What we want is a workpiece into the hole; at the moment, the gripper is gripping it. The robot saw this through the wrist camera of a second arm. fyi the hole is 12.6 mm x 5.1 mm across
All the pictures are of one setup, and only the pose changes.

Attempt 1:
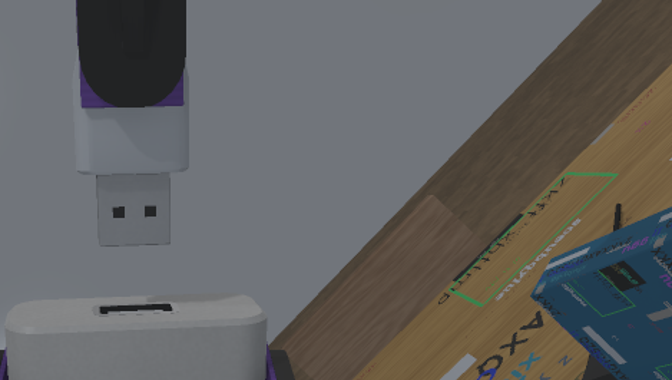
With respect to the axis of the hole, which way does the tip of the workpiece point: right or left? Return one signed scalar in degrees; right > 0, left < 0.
0
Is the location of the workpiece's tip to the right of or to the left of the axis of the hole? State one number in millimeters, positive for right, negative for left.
0

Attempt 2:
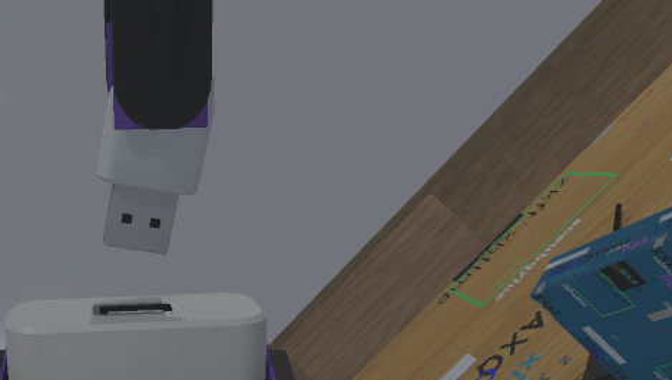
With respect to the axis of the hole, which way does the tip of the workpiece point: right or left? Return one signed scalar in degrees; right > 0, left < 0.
-12

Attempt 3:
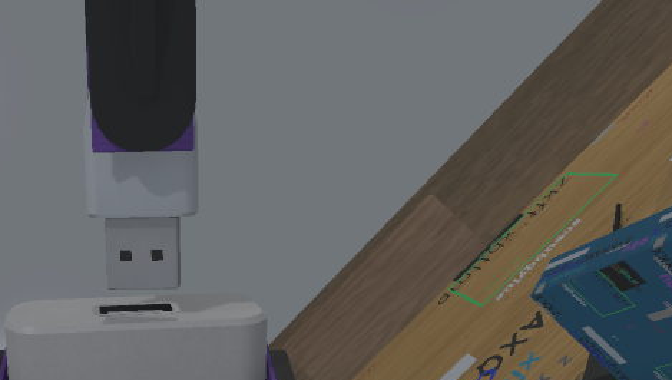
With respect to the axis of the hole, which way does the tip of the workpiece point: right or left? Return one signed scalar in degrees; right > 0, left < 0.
0
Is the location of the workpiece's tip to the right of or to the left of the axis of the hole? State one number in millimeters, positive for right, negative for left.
+2

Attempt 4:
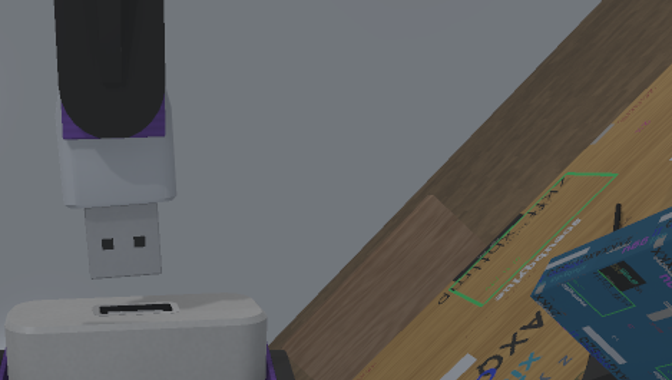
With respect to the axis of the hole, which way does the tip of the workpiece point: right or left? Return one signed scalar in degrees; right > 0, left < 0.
+3
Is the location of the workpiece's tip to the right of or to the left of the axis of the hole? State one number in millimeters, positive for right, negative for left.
-2

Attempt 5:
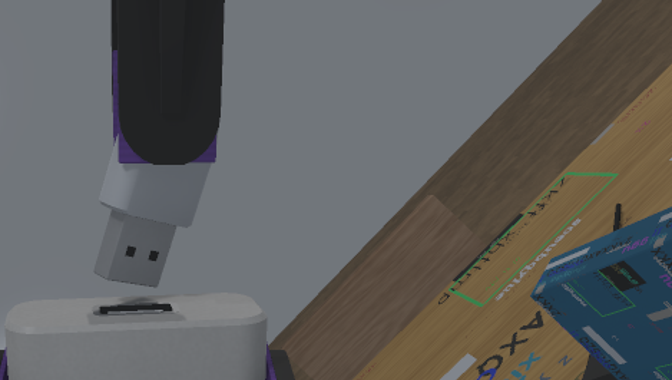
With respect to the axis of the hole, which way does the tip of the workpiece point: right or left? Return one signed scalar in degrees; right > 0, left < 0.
-18
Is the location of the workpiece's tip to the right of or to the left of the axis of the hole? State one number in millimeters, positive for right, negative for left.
-2

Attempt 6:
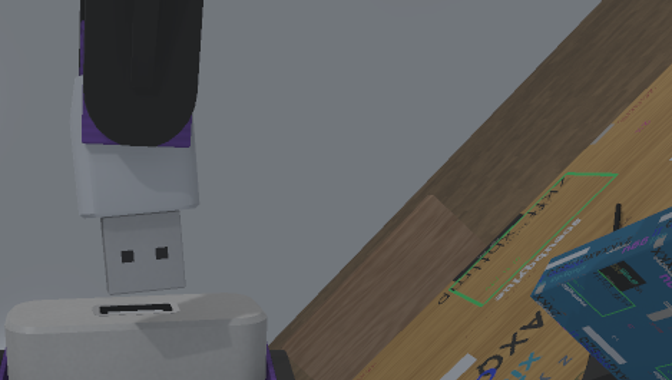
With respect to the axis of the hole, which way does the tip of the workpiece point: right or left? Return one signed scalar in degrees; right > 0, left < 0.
+4
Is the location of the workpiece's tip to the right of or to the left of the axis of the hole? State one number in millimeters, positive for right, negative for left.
+2

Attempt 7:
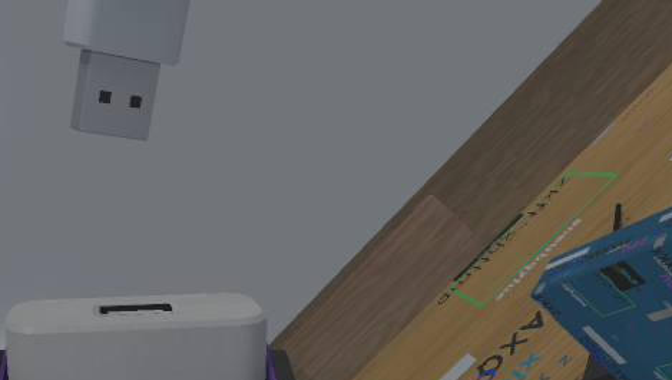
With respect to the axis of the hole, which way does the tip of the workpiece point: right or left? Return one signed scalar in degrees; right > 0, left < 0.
-11
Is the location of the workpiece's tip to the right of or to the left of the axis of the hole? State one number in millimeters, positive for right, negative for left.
-4

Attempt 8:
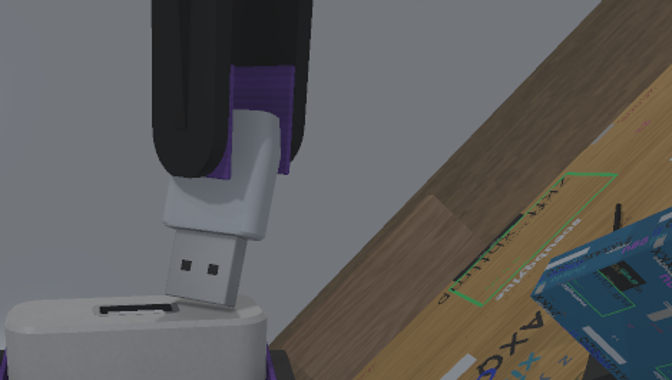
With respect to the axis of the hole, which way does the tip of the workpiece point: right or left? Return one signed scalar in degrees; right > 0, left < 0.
-11
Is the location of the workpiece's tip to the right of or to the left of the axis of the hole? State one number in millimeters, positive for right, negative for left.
+11
